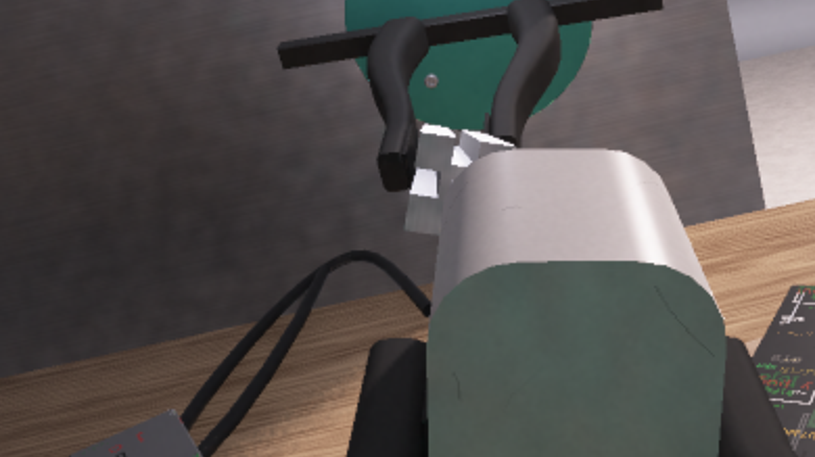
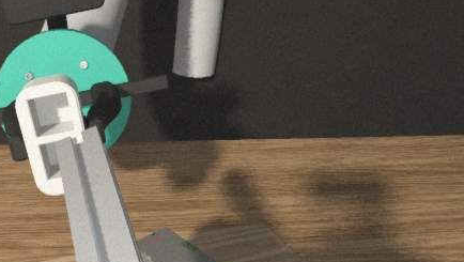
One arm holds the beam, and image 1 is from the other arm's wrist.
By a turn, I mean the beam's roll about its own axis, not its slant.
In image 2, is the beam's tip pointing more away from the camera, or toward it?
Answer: Away
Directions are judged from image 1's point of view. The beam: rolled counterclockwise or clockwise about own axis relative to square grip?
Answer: Clockwise
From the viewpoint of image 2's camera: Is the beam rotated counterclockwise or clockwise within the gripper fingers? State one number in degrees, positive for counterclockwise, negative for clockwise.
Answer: 18
